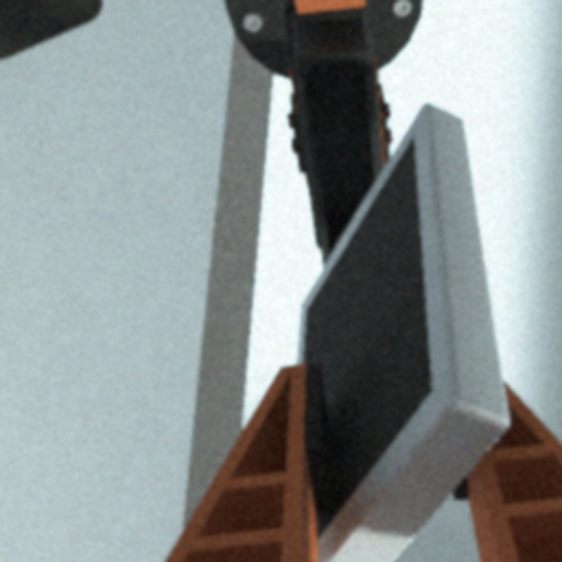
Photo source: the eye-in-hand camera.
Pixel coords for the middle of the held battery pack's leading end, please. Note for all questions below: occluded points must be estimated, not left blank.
(377, 219)
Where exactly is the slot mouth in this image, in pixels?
(348, 191)
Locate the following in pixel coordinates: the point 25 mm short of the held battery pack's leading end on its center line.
(378, 314)
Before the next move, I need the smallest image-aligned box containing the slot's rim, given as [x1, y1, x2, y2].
[306, 61, 383, 299]
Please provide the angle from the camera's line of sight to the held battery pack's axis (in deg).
34
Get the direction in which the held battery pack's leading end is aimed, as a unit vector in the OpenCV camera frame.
[-0.03, -0.65, 0.76]
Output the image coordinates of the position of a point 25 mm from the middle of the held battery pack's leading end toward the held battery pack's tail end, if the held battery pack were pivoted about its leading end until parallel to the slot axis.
(391, 312)
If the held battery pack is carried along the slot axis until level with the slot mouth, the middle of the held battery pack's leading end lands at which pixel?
(372, 188)
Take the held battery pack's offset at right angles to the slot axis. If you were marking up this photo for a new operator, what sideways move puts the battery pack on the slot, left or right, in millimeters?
Left, 4 mm
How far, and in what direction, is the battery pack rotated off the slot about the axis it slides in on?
32 degrees clockwise
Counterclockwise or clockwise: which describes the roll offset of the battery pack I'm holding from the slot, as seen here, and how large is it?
Clockwise, 32°.
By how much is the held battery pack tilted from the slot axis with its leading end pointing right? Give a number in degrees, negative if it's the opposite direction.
5
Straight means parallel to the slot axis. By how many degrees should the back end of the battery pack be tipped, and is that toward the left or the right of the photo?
5°, toward the right.
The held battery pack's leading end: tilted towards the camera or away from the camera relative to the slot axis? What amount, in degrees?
0 deg
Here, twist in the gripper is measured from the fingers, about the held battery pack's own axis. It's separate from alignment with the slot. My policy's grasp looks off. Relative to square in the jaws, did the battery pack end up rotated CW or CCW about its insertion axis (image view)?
CW
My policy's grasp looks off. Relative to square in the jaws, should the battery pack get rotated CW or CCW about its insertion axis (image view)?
CCW
